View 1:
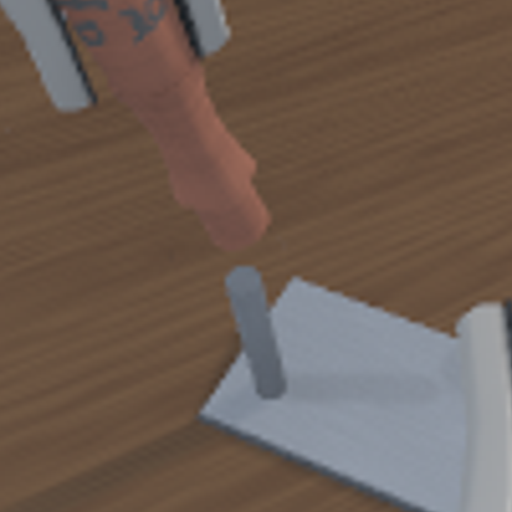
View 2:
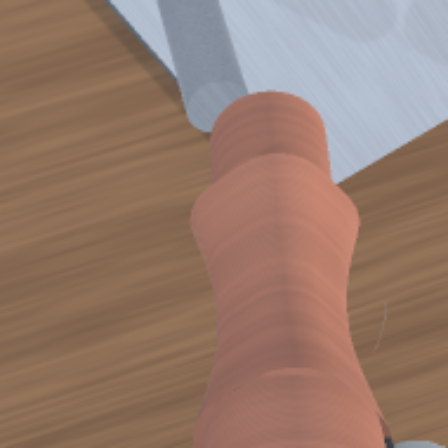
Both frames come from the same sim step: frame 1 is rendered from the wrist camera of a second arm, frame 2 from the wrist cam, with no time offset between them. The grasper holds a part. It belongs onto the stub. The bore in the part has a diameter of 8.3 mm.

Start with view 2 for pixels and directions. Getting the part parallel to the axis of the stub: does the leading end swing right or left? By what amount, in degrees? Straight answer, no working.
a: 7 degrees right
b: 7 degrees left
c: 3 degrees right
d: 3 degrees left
b
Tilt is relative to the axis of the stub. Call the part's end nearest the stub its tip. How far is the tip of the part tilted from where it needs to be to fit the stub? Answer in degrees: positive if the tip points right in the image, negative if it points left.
+7°
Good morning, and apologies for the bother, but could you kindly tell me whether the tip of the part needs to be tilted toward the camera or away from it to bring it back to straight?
Toward
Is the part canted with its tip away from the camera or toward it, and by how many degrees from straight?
Tip away from the camera, 7°
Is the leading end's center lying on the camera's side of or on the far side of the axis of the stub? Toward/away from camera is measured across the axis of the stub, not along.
Camera's side
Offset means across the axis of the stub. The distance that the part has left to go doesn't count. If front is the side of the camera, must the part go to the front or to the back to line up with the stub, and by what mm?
To the back, 3.1 mm.
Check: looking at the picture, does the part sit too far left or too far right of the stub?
Too far right
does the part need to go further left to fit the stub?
yes
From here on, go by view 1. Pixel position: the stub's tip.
[242, 279]
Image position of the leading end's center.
[240, 226]
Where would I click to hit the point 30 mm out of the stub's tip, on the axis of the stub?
[219, 191]
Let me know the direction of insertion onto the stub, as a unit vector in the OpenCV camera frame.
[0.06, 0.65, 0.75]
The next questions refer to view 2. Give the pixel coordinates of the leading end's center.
[267, 138]
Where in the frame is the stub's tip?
[218, 107]
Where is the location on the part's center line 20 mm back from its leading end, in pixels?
[276, 243]
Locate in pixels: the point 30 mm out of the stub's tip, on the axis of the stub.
[266, 271]
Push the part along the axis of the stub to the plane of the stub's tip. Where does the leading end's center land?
[247, 76]
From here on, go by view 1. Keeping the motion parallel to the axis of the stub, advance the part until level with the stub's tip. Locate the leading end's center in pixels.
[248, 260]
